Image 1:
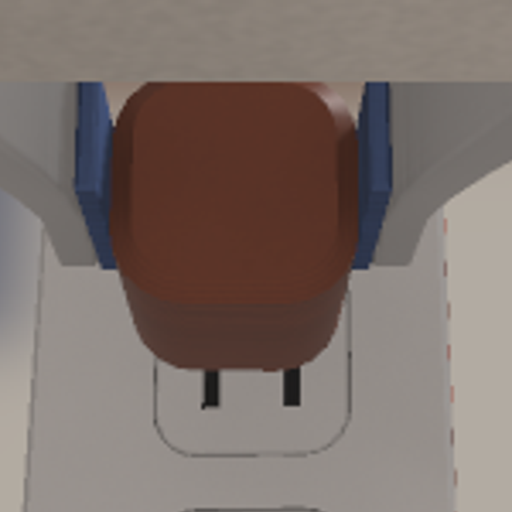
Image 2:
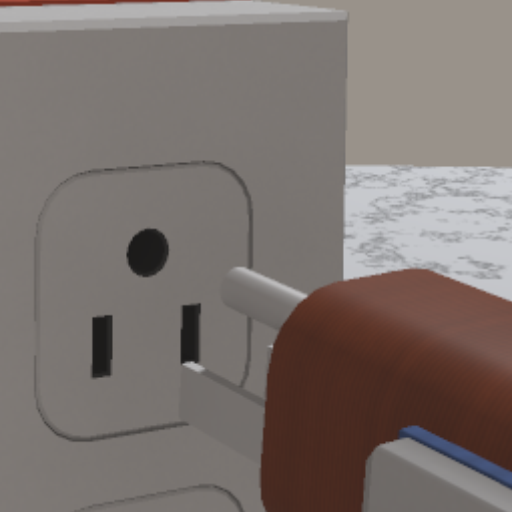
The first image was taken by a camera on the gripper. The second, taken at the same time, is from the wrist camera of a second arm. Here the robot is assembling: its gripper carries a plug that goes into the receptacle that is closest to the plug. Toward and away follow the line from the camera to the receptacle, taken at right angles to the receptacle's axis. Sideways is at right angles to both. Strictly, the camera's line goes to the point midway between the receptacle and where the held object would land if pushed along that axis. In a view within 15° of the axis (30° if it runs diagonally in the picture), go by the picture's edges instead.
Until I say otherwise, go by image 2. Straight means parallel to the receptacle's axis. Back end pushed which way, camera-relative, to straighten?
Toward the camera.
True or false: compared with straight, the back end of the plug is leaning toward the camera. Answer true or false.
false
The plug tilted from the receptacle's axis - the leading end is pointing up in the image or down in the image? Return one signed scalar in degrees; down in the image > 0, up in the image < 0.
-2
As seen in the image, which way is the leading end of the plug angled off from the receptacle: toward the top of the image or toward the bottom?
top
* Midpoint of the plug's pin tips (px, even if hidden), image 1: (237, 312)
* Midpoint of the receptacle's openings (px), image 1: (251, 353)
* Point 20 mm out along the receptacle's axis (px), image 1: (235, 309)
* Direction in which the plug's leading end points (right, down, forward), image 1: [0.00, 0.27, 0.96]
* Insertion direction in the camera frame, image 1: [0.12, 0.35, 0.93]
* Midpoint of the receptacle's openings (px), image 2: (147, 299)
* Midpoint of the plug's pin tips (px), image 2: (229, 335)
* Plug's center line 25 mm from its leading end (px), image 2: (389, 414)
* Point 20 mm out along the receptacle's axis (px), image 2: (237, 339)
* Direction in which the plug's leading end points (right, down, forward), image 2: [-0.56, -0.14, 0.81]
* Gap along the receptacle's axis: 18 mm
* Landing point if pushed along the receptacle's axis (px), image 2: (147, 299)
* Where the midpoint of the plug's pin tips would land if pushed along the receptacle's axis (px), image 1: (252, 352)
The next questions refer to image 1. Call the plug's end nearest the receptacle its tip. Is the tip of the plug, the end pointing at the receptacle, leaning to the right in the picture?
No
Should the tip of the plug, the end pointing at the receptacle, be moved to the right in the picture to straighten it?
Yes
